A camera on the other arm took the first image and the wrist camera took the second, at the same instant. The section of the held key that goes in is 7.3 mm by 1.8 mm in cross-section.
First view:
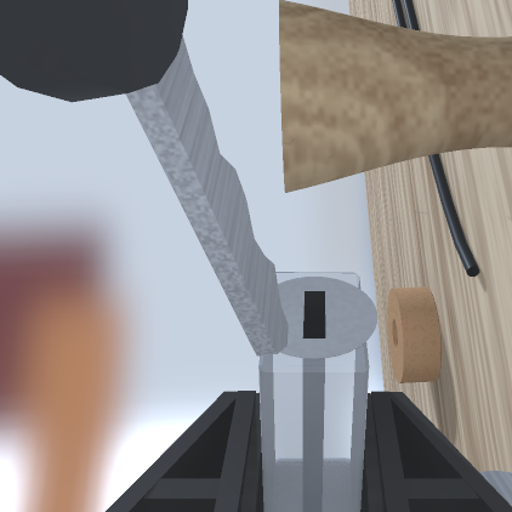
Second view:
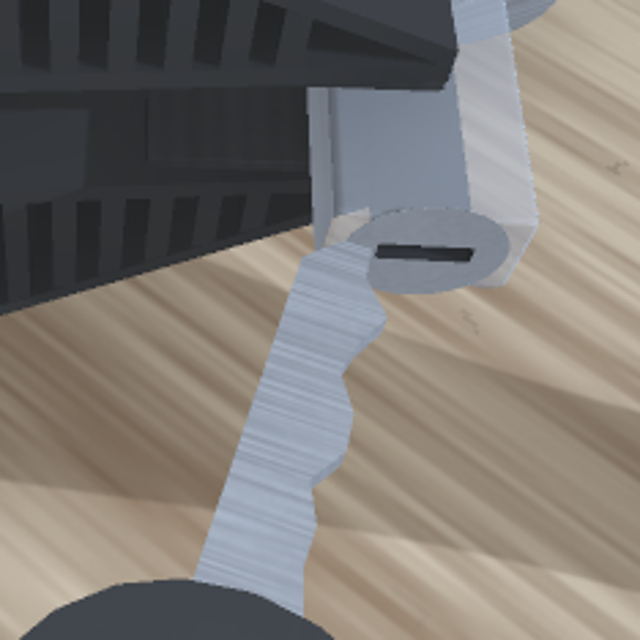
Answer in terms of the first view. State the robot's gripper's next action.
Tilt the held key's back end 12.4° right and 17.0° away from the camera, pivoting on its tip. Turn it 2.2° counterclockwise, as seen from its back end. Shift the held key 3.6 mm right and 6.3 mm away from the camera. Then slide it straight in.
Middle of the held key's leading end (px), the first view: (278, 336)
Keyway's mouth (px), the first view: (314, 313)
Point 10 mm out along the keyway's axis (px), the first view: (315, 232)
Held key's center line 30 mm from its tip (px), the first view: (161, 67)
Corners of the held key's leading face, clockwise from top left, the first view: (269, 326), (288, 324), (287, 345), (267, 347)
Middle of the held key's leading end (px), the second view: (354, 253)
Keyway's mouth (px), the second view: (424, 253)
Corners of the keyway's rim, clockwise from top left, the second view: (378, 242), (476, 248), (468, 262), (373, 257)
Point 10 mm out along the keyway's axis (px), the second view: (435, 366)
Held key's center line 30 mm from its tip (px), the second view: (253, 592)
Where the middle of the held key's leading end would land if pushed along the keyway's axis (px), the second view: (353, 225)
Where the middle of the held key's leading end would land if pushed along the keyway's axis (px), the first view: (278, 356)
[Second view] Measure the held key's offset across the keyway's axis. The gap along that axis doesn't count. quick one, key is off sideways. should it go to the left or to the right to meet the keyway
to the right
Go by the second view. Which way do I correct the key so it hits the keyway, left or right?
right
